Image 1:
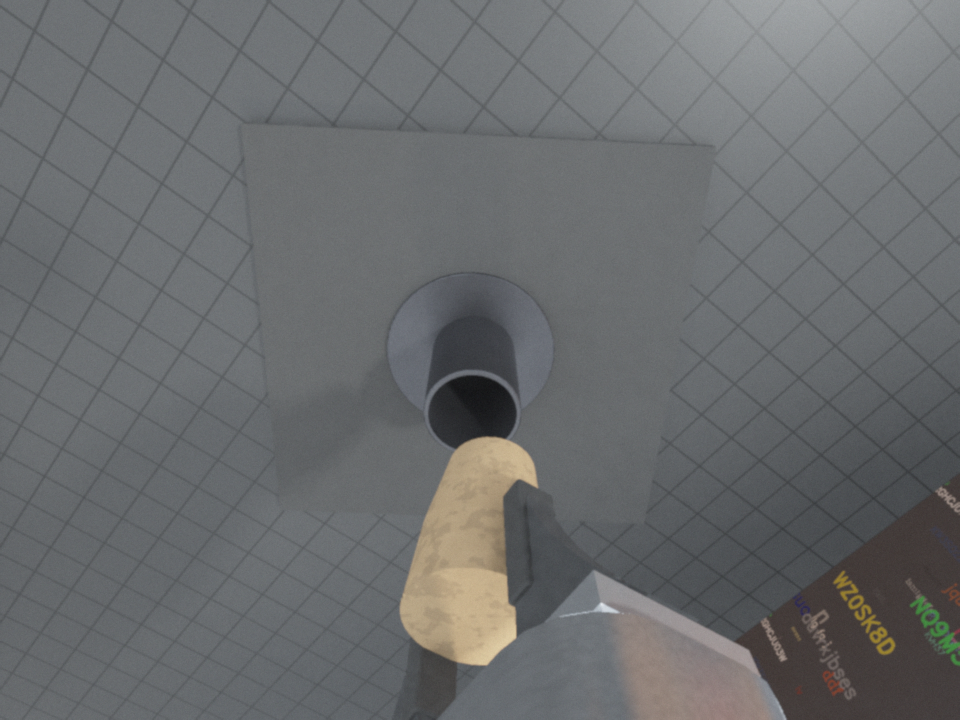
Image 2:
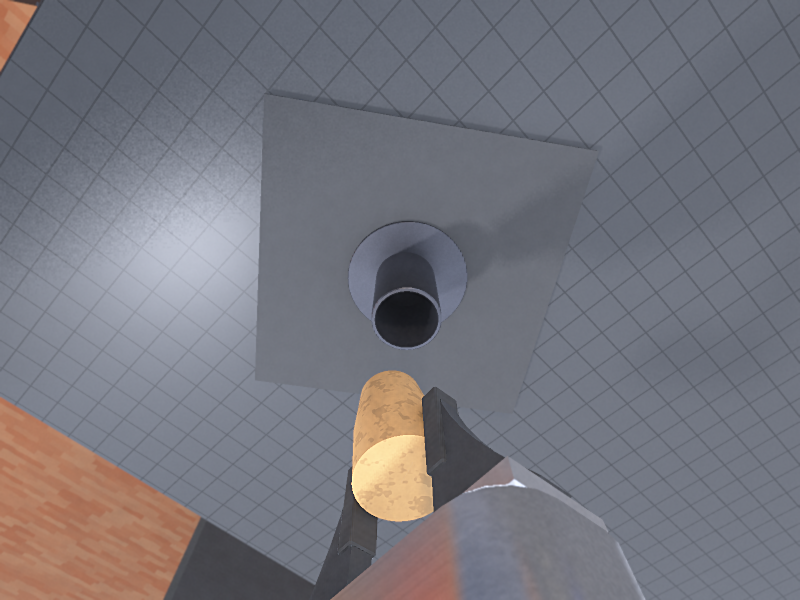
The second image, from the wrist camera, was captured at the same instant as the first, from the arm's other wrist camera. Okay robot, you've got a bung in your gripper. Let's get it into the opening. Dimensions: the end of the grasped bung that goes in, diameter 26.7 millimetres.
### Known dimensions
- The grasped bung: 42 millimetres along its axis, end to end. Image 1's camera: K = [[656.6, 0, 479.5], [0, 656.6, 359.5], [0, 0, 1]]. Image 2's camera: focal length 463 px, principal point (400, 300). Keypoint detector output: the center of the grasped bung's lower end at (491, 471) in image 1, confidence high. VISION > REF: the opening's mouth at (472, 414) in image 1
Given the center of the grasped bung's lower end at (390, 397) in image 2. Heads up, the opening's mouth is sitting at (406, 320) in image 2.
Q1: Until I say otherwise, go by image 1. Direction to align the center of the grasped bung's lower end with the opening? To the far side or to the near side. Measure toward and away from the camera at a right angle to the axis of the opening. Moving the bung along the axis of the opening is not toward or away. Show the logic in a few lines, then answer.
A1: Image 1: tip at (491, 471), opening at (472, 414)
Image 2: tip at (390, 397), opening at (406, 320)
Let g be the gap along the axis, d the offset away from image 1's camera, and s the offset to the right in image 1
s ≈ 5.2 mm
In image 1 it looks 13.7 mm out along the axis: 0.5 g + 0.87 d - 0.02 s = 13.7
In image 2 it looks 26.9 mm out along the axis: 0.47 g - 0.88 d - 0.12 s = 26.9
Solving: g = 42.5 mm, d = -8.6 mm
Answer: Far side
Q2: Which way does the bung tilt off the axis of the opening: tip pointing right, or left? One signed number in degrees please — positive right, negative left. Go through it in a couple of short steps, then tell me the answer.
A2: Tip at (491, 471)
30 mm back along its center line: (479, 569)
If it were straight, that would be at (494, 557)
The difference has a component of 14.4 px left
At about 4.92 px/mm, that's 14.4 / 4.92 = 2.9 mm
Its back end leans asin(2.9 / 30) = 6° that way, so its tip points right
Answer: 6
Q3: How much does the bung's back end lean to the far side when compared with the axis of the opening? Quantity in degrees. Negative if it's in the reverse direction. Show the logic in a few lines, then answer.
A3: If it were straight, the bung would be seen about 35° from end-on
It's seen about 42° from end-on
Its back end leans 42 - 35 = 7° to the far side, so its tip points to the near side
Answer: 7
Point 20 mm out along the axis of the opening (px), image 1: (471, 450)
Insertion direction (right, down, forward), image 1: [0.00, -0.43, 0.90]
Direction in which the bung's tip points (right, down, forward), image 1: [0.10, -0.52, 0.85]
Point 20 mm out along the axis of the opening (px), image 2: (407, 344)
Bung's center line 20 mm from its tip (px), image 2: (396, 430)
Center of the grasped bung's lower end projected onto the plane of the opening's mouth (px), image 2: (392, 336)
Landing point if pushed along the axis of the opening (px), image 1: (489, 389)
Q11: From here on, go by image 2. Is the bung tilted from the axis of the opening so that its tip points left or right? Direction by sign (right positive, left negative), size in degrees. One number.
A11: -6
